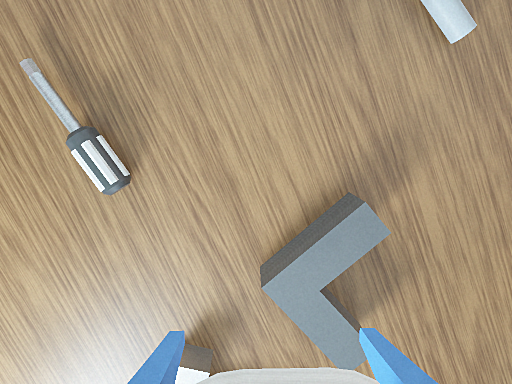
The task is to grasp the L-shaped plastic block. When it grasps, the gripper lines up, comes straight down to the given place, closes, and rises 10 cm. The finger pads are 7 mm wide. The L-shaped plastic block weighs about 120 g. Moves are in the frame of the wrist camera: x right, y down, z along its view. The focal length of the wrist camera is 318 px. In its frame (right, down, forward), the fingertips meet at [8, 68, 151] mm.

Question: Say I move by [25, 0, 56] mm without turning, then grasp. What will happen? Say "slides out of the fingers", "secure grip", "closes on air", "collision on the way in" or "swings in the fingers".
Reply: closes on air
